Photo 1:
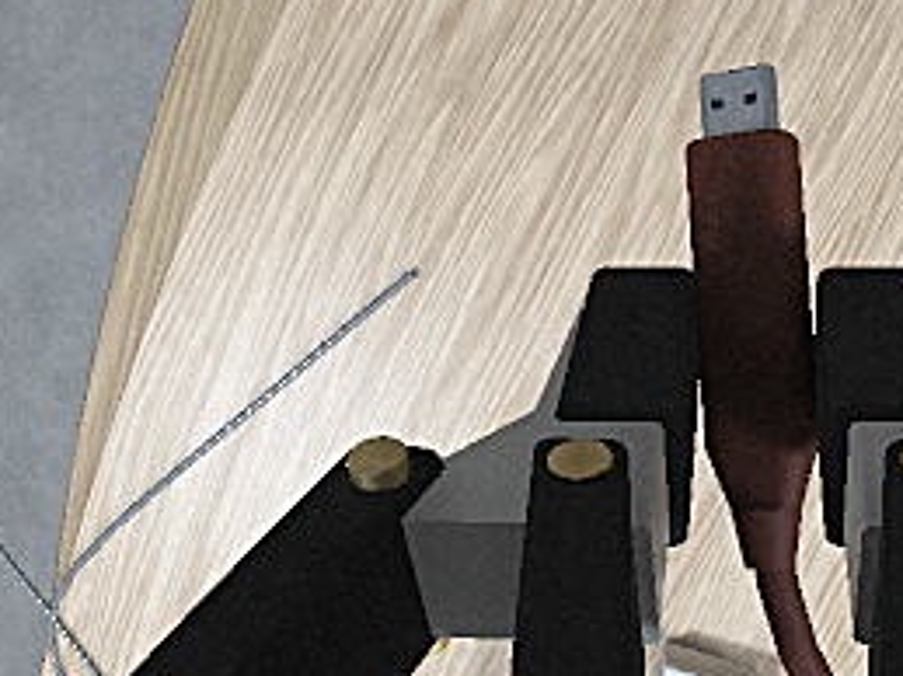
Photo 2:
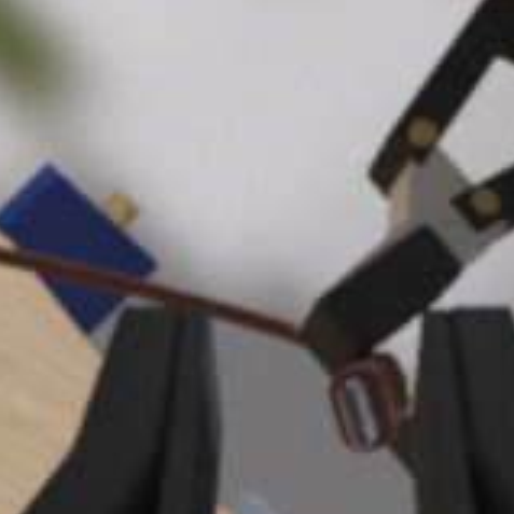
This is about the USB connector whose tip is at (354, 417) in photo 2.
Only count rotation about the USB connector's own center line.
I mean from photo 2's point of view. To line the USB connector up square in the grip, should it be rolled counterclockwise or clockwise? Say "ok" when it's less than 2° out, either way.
counterclockwise
